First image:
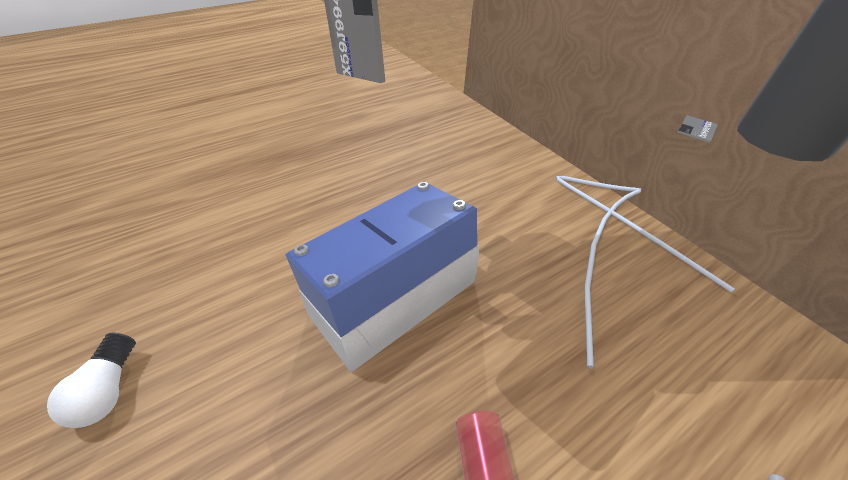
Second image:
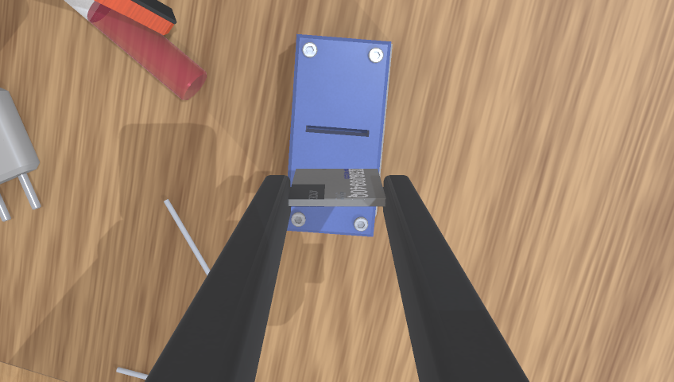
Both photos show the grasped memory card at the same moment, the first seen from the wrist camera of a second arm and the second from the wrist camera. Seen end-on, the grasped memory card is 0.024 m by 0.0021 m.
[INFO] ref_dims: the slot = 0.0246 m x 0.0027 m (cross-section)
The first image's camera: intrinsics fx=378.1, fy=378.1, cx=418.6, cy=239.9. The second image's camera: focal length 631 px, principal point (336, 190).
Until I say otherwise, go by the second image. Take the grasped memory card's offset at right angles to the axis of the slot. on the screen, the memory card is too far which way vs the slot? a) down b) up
a
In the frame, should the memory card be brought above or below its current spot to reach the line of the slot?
Above
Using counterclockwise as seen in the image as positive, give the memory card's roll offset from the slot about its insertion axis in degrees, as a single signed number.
4
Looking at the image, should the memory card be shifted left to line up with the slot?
No
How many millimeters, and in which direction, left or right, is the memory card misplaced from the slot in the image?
0.7 mm, left
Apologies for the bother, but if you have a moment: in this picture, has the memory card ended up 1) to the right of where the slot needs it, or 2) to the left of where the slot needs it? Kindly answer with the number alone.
2
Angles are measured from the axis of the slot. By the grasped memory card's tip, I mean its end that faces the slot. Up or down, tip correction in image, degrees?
Down 4°
